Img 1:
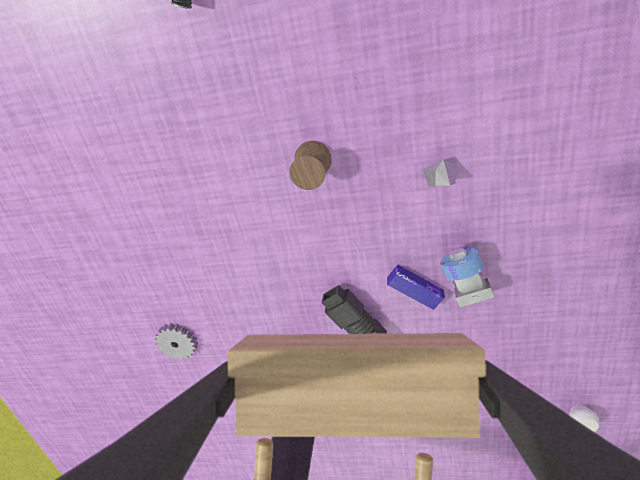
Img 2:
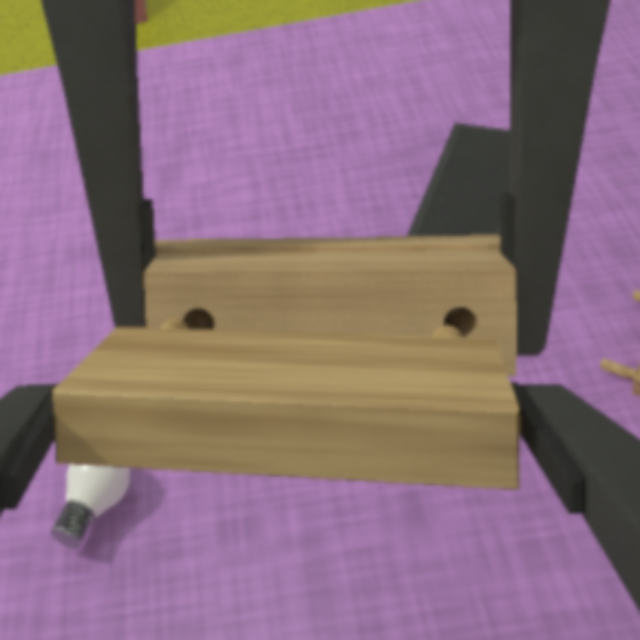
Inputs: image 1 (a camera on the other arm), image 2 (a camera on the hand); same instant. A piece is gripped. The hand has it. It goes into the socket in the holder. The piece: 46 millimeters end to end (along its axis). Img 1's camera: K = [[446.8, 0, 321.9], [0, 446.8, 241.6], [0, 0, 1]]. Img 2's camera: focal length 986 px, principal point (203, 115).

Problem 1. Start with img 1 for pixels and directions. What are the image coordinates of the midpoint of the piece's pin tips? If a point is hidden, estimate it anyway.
(343, 448)

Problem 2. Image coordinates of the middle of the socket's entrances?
(355, 423)

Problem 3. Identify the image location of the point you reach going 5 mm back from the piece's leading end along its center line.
(342, 465)

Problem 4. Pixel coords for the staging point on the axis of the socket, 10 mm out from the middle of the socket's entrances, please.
(356, 458)

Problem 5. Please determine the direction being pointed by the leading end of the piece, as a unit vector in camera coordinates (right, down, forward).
[0.07, -1.00, 0.02]

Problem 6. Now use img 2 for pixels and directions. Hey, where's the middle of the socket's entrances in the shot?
(327, 323)

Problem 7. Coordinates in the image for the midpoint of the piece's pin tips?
(307, 335)

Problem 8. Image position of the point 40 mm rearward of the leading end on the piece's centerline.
(281, 421)

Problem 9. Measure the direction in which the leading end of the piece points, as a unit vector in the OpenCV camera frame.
[0.19, -0.07, 0.98]

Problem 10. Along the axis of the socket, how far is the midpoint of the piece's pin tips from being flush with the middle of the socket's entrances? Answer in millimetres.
7 mm

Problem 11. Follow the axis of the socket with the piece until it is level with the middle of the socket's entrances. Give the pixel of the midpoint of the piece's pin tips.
(307, 323)

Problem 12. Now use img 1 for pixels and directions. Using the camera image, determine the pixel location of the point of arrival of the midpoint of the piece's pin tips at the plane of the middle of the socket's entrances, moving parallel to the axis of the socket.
(343, 423)

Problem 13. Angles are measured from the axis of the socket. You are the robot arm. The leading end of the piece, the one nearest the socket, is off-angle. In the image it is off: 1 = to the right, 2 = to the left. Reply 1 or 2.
1

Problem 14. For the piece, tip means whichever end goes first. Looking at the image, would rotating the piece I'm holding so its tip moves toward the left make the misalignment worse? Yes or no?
No

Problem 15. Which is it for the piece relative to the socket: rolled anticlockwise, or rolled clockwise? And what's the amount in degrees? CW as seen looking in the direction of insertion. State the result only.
0 degrees

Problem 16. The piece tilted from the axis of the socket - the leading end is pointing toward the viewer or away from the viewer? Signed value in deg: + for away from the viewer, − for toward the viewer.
0

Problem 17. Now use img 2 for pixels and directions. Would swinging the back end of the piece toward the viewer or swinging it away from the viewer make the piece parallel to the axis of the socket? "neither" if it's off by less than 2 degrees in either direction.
neither
